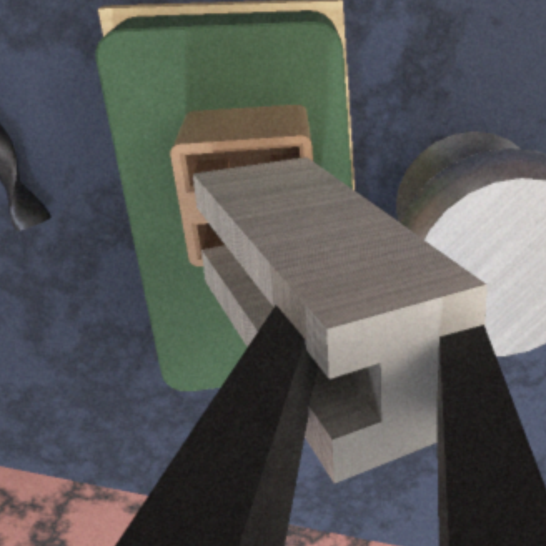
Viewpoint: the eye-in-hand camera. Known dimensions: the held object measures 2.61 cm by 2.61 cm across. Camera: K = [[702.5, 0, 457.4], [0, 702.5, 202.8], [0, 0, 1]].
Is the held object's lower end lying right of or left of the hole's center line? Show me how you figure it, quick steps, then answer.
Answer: Tip at (256, 218), hole at (249, 202)
Gap along the axis ≈ 10.6 mm
Pushed straight in, it lands at (257, 200)
Its miss has a component of 8.3 px right
Scale that way ≈ 4.21 px/mm
Offset = 8.3 / 4.21 = 2.0 mm
=> Right
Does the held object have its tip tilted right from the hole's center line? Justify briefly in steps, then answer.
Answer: Tip at (256, 218)
50 mm back along its center line: (344, 310)
If it were straight, that would be at (249, 339)
The difference has a component of 93.1 px right
At about 5.86 px/mm, that's 93.1 / 5.86 = 15.9 mm
Its back end leans asin(15.9 / 50) = 19° that way, so its tip points left
=> No
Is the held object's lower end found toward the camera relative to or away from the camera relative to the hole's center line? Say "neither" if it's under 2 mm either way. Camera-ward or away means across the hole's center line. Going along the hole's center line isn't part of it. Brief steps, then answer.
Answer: Tip at (256, 218), hole at (249, 202)
Gap along the axis ≈ 10.6 mm
Pushed straight in, it lands at (257, 200)
Its miss has a component of 2.3 px toward the camera
Scale that way ≈ 3.73 px/mm
Offset = 2.3 / 3.73 = 0.6 mm
=> neither
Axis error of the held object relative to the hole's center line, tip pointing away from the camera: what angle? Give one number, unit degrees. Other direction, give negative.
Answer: 5
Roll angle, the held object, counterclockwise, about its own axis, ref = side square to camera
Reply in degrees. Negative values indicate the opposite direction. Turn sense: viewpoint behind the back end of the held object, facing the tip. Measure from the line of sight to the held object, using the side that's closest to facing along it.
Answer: -35
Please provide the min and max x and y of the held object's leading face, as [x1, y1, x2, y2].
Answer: [195, 158, 311, 278]
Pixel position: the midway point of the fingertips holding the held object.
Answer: (379, 318)
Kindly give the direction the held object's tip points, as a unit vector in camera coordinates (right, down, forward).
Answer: [-0.54, -0.31, 0.78]
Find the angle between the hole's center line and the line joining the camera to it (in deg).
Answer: 23°
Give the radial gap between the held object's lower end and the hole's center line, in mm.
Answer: 2.1 mm
